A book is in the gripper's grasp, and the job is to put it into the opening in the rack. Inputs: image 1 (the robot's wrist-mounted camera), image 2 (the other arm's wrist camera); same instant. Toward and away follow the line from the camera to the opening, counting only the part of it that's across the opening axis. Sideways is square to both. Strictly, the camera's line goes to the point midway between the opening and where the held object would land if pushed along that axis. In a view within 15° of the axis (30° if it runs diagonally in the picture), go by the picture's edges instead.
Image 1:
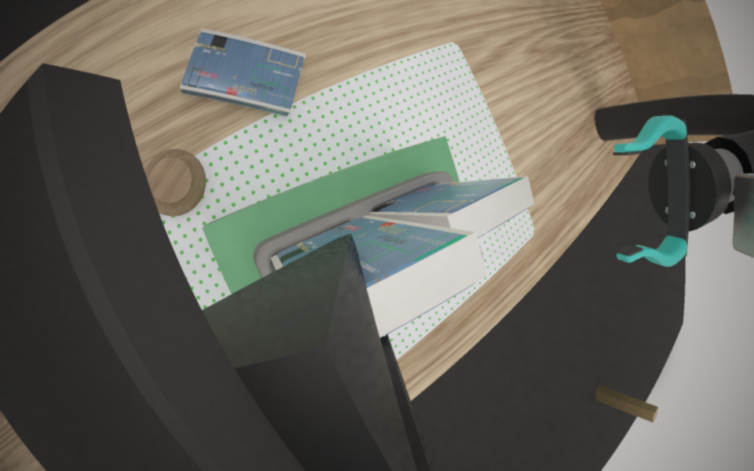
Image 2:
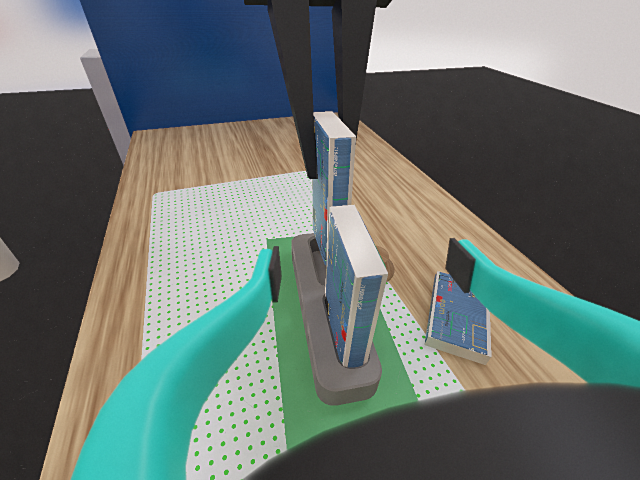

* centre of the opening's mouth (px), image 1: (318, 249)
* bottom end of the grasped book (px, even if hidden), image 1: (325, 248)
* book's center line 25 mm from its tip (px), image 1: (336, 255)
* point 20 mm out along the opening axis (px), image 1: (327, 253)
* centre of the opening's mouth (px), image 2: (324, 258)
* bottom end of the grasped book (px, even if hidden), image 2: (328, 245)
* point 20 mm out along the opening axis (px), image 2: (325, 241)
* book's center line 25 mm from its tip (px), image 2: (329, 221)
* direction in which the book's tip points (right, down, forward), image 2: [-0.01, 0.81, 0.58]
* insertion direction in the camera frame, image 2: [-0.03, 0.77, 0.64]
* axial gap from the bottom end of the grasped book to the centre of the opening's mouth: 16.3 mm
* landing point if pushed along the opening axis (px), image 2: (327, 258)
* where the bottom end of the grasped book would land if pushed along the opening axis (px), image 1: (317, 245)

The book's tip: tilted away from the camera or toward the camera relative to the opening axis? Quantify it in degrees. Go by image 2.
toward, 4.3 degrees

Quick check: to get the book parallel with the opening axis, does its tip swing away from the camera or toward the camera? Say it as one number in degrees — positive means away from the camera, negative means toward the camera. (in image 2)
4.3

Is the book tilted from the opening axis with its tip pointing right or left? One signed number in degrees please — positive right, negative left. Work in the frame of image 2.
1.4

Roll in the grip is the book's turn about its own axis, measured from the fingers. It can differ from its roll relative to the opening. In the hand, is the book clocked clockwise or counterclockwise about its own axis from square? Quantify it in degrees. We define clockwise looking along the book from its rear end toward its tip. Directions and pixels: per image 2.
counterclockwise, 0.6 degrees

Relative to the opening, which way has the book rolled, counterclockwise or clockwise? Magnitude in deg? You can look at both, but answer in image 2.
counterclockwise, 0.7 degrees

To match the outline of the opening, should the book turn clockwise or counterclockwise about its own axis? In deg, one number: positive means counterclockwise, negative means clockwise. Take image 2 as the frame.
-0.7

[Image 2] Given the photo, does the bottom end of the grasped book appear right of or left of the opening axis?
right

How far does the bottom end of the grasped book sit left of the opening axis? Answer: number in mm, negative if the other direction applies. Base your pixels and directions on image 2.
-2.7

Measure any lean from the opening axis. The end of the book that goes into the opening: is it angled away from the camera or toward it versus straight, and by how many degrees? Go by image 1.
Away from the camera, 3.1°

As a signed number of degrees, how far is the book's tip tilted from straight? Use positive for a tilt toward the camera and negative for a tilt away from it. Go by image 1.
-3.1°
